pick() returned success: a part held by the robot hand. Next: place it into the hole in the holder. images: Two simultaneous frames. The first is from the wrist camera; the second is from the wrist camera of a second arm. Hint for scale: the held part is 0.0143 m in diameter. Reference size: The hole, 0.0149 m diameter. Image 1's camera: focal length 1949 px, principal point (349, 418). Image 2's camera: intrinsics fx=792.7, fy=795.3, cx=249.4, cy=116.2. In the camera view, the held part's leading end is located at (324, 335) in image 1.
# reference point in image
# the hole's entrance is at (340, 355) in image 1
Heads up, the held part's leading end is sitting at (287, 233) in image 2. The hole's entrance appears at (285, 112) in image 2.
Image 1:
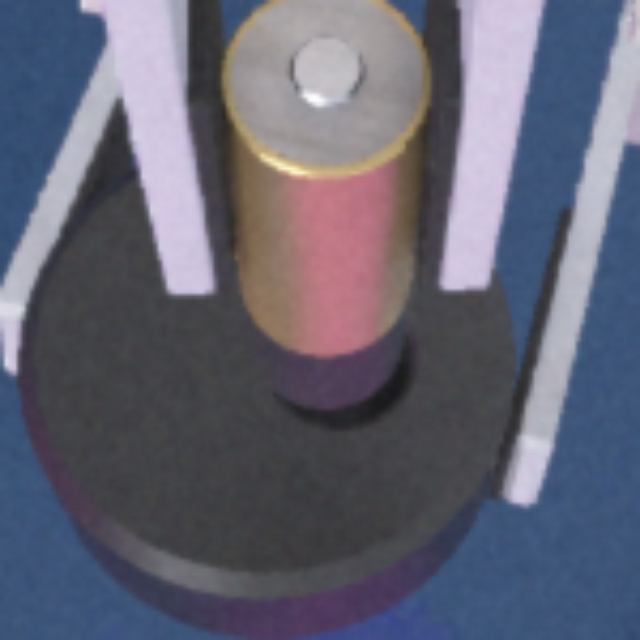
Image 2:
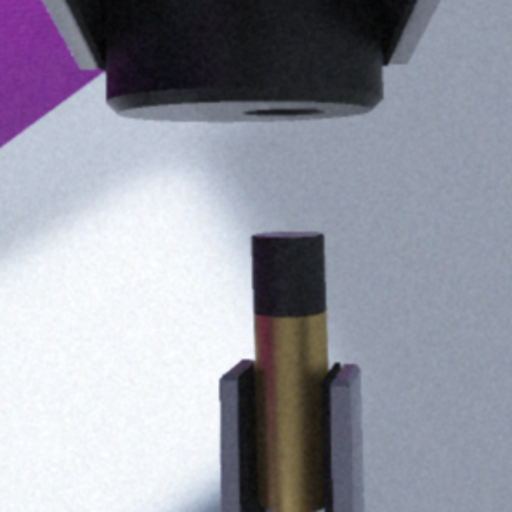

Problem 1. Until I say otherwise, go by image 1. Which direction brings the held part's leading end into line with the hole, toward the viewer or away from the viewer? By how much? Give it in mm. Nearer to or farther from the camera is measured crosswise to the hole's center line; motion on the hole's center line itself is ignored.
6 mm away
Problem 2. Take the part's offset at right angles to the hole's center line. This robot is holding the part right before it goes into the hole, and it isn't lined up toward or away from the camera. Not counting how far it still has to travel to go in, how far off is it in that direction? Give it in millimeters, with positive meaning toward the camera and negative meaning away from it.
+6 mm
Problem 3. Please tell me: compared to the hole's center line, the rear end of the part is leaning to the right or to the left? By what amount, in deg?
0.5° right
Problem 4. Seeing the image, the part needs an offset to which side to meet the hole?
The right
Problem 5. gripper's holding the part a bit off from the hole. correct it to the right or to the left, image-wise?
to the right
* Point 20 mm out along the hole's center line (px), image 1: (340, 282)
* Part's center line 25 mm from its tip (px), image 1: (325, 226)
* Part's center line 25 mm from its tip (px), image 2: (291, 365)
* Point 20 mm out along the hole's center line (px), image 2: (287, 219)
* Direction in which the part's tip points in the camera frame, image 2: [-0.03, -1.00, 0.07]
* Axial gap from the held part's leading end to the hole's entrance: 23 mm
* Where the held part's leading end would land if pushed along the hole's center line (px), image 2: (285, 115)
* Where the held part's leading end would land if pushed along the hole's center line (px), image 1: (326, 414)
